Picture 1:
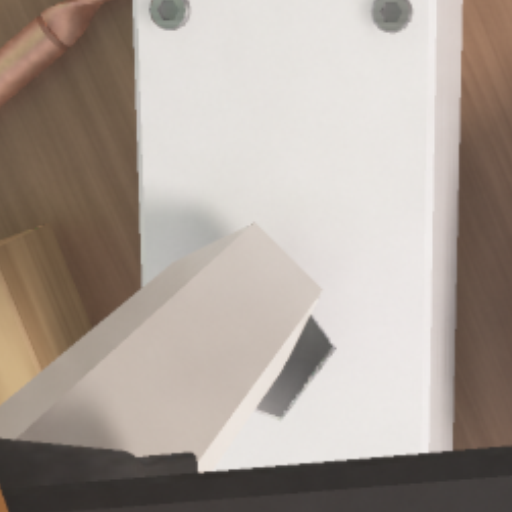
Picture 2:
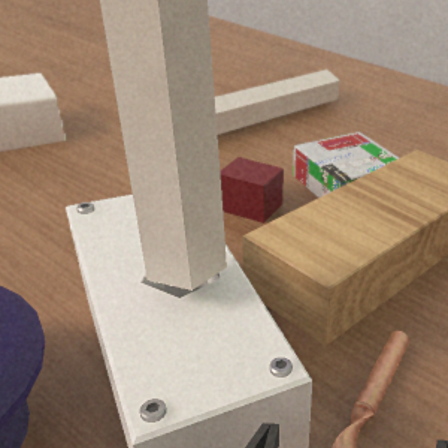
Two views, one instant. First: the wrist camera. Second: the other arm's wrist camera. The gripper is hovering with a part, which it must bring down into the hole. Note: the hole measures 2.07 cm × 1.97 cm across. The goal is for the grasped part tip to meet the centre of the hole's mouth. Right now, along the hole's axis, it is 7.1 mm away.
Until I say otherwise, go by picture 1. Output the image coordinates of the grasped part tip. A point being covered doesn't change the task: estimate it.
[245, 299]
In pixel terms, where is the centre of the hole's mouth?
[255, 345]
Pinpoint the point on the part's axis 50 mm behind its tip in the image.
[134, 421]
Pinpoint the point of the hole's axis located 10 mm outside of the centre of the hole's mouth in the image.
[238, 363]
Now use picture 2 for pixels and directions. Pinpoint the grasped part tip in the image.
[186, 268]
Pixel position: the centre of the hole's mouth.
[181, 272]
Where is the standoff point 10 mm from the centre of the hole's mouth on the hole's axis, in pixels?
[178, 242]
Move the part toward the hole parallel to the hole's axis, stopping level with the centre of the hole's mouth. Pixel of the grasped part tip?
[188, 289]
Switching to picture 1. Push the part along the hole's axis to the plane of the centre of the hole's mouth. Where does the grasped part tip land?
[257, 287]
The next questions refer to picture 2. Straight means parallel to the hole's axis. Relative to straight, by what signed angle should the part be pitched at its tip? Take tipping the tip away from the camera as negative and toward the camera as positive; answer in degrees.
-2°
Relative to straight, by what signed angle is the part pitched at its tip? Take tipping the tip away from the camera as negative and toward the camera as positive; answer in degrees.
+2°
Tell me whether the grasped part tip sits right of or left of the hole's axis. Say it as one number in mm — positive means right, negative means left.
1.3
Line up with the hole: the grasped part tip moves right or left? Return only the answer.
left
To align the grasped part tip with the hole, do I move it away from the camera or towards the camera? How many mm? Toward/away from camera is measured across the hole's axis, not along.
away, 7.9 mm
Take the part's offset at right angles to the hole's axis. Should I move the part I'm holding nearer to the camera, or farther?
I should move it farther.
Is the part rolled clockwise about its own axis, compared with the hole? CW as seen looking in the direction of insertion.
no
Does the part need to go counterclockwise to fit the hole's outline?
No
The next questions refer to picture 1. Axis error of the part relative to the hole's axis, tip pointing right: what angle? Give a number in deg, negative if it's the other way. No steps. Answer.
0
